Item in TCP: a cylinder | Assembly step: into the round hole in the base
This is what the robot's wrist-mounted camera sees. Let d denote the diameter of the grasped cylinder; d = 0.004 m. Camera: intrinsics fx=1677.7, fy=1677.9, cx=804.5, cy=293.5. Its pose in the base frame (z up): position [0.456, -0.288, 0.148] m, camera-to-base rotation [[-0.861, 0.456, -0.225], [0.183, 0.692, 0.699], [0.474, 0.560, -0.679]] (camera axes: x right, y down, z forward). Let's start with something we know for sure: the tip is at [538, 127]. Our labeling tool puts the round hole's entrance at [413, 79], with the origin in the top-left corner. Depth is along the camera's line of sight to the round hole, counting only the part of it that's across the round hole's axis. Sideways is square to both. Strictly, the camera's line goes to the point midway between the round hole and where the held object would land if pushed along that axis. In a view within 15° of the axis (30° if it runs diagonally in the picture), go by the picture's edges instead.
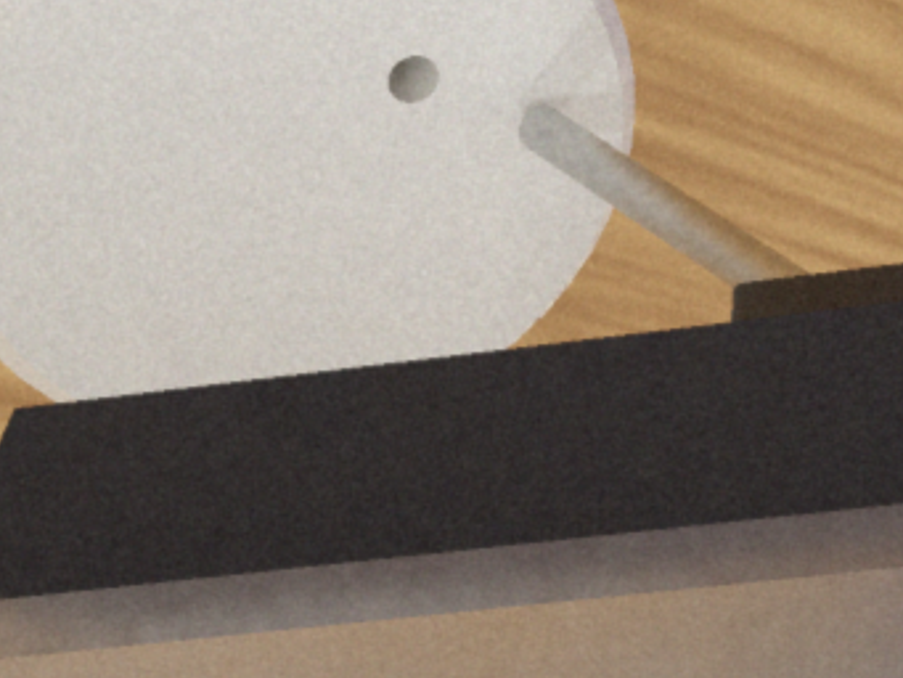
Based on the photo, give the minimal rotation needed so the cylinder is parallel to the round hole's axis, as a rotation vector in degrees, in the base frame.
[0, 14, 0]
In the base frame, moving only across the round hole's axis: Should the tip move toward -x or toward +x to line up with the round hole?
+x
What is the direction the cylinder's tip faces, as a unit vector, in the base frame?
[0.24, 0.00, -0.97]
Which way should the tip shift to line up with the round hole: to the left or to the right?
left
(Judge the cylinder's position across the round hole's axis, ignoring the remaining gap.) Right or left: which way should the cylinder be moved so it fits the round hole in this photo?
left
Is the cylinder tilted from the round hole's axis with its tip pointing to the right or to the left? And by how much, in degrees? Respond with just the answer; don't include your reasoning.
left, 13 degrees
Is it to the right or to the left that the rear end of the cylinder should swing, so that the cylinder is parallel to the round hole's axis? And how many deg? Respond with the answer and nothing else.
left, 13 degrees
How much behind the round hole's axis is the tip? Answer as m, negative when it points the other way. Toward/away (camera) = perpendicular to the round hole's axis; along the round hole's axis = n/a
0.0096
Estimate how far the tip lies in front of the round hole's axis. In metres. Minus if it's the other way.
-0.0096
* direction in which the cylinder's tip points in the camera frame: [-0.66, -0.44, 0.61]
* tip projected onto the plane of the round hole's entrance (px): [532, 117]
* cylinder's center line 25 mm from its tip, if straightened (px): [664, 296]
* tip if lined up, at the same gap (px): [419, 89]
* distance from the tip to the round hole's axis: 0.0113 m
